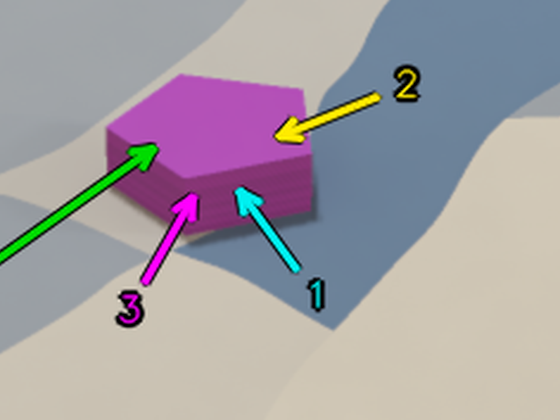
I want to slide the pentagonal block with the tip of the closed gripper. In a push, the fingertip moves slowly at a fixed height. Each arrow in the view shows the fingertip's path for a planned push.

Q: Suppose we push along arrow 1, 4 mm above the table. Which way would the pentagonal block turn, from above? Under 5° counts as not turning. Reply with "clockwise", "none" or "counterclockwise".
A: none

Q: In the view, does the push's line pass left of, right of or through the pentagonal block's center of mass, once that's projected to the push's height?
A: Through it

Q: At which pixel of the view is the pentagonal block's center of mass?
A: [217, 151]

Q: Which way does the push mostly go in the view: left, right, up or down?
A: up

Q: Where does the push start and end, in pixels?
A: From [296, 268] to [240, 191]
